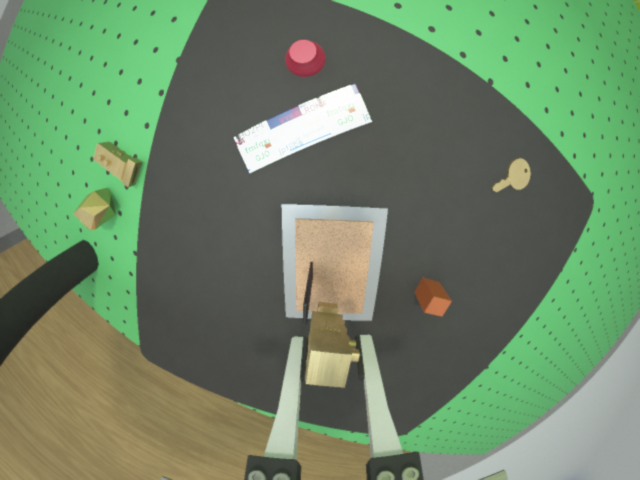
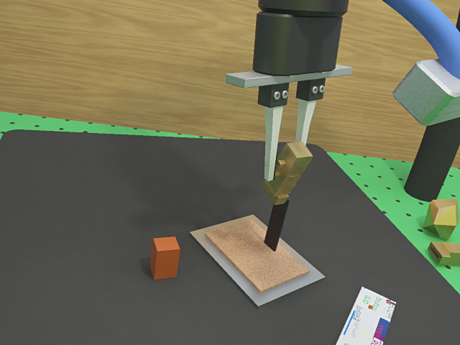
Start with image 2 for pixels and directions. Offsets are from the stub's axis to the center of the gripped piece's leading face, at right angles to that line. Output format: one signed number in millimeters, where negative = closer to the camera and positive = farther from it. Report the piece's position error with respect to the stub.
-8.4
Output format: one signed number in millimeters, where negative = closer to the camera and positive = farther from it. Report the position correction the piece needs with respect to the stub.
8.4
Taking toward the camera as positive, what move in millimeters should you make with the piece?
-8.4 mm
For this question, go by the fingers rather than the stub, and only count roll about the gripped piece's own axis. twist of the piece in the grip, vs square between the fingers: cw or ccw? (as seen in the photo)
cw
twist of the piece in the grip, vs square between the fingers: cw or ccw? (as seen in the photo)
cw
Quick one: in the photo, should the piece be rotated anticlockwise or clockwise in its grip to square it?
It should be rotated anticlockwise in its grip.
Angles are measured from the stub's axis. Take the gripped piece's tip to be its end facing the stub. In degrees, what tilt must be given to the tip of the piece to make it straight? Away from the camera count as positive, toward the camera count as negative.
-14°
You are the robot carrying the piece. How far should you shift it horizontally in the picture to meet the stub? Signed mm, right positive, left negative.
+8.4 mm
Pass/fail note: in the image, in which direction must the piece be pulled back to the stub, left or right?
Right
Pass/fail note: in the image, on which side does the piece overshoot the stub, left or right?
Left
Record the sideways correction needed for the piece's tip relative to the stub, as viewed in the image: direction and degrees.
Right, 13°
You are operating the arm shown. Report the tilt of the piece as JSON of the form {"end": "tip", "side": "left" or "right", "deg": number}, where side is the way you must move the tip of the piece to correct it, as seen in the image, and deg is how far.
{"end": "tip", "side": "right", "deg": 13}
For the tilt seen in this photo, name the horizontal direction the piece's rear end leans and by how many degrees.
Right, 13°
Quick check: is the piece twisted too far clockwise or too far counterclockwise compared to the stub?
clockwise
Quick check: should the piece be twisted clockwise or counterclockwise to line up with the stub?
counterclockwise
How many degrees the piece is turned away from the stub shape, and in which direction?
6° clockwise
